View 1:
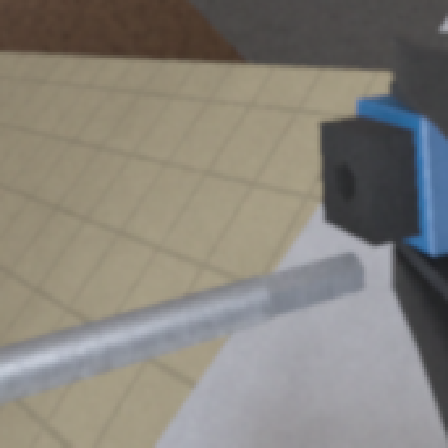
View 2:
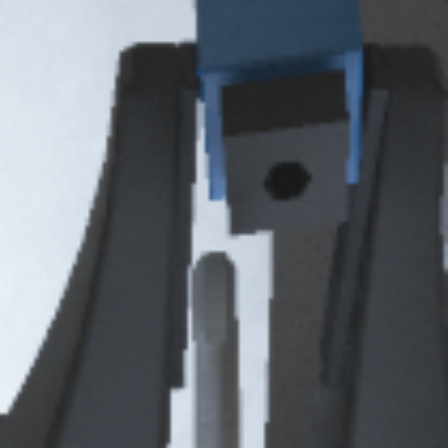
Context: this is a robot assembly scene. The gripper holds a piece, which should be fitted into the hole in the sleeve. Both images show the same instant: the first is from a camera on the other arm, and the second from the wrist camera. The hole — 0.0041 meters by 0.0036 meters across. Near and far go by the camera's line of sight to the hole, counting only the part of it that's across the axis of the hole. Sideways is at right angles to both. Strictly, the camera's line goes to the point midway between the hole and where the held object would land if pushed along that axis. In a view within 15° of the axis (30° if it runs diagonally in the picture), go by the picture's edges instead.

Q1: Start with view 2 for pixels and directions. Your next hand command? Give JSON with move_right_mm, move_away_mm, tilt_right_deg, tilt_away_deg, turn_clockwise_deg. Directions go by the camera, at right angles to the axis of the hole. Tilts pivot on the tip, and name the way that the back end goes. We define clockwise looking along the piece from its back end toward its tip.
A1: {"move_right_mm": 6.6, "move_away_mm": -5.1, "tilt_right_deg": 2, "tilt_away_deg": 1, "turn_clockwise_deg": -2}
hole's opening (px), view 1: (345, 181)
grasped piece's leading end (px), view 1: (356, 271)
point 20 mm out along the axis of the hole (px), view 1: (159, 219)
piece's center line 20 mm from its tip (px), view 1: (153, 330)
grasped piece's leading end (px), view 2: (214, 266)
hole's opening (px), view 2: (286, 181)
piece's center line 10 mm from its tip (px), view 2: (216, 358)
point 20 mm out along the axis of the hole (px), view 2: (303, 375)
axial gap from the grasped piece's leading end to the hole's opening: 2.5 mm
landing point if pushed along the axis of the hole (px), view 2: (212, 243)
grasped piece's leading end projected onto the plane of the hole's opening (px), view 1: (378, 265)
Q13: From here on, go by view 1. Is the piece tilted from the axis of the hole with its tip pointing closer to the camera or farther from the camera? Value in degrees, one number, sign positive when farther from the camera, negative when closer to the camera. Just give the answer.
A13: -1
